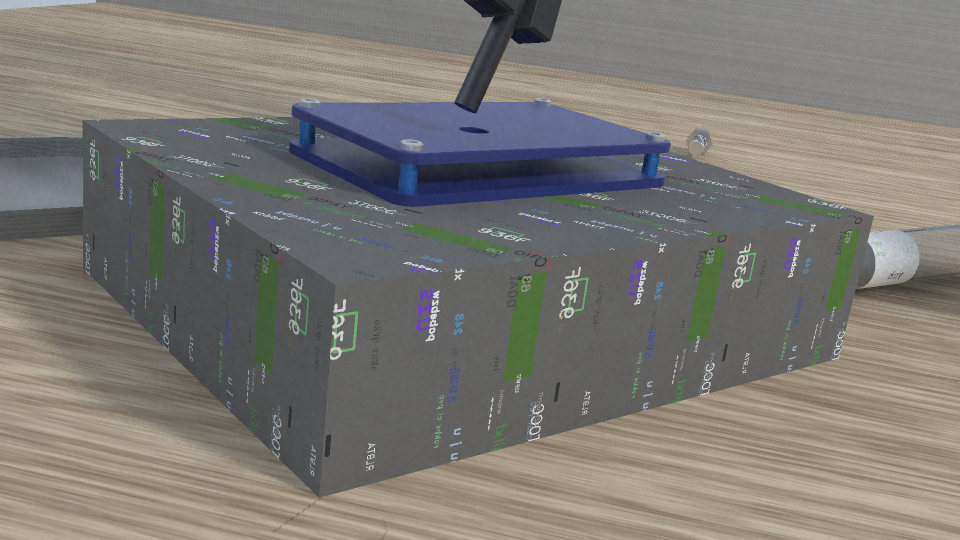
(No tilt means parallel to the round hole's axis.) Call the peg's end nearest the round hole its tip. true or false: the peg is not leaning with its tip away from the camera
true
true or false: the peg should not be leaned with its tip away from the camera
false
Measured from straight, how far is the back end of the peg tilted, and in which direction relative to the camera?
19°, away from the camera
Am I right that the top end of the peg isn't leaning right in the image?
No
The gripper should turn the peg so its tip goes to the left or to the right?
So the tip goes to the right.
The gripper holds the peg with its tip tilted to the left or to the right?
The tip is tilted to the left.
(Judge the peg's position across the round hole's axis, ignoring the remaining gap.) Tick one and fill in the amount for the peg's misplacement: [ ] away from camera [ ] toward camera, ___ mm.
Toward camera, 10.9 mm
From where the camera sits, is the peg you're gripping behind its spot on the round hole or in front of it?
In front
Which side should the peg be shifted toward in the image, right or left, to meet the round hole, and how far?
Right, 3.4 mm
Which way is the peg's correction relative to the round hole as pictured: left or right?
Right
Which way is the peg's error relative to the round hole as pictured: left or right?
Left
